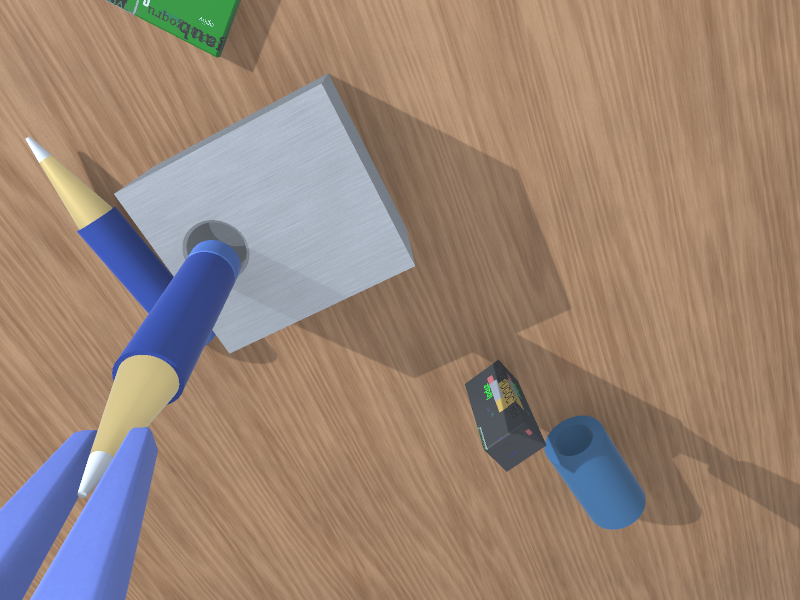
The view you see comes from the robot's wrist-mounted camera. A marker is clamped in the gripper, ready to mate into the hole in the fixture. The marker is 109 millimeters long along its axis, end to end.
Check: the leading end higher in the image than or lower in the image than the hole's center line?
lower
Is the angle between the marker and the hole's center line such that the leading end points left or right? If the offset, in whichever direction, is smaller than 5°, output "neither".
neither
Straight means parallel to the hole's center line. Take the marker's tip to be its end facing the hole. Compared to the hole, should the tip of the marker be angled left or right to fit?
Left.
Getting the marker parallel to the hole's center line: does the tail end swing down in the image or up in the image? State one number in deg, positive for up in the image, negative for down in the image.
4.7
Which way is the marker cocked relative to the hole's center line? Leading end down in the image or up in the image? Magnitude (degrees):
4.7° up
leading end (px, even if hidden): (216, 262)
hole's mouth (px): (216, 251)
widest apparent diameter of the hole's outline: 62 px
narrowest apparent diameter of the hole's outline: 54 px
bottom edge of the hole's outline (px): (220, 278)
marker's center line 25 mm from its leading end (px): (196, 295)
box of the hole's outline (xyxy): [185, 223, 246, 278]
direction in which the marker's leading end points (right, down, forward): [-0.02, -0.50, 0.87]
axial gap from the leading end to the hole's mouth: 3.5 mm
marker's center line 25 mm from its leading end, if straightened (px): (199, 289)
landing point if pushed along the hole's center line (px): (218, 258)
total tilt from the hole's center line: 5.3°
